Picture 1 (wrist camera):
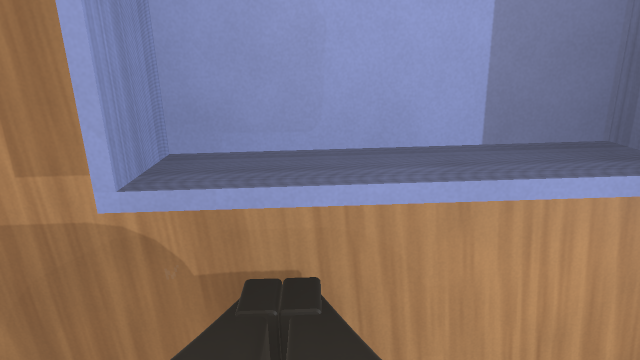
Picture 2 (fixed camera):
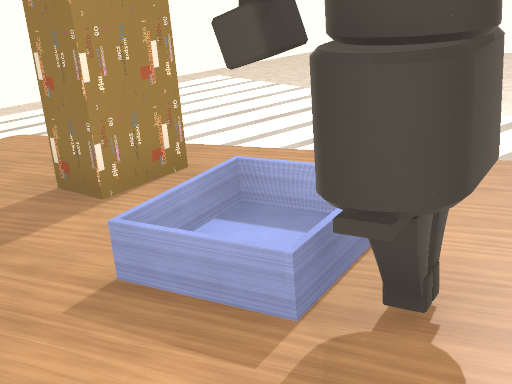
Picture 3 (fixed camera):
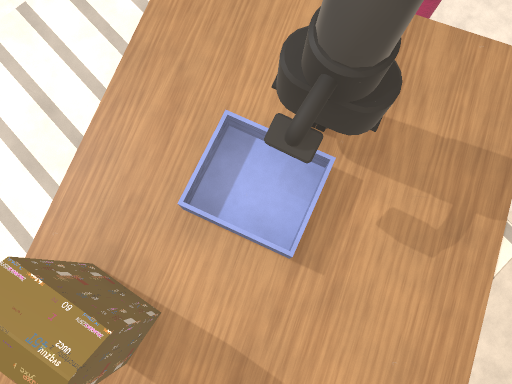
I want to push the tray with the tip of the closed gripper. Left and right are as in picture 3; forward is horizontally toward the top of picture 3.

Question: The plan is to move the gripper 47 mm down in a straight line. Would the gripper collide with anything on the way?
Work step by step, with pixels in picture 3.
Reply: Path of the gripper's tip: [318, 120] to [311, 136]
Height above the table: 4 mm to -43 mm
After 4 mm, a finger hits the table at [314, 128].
Answer: Yes
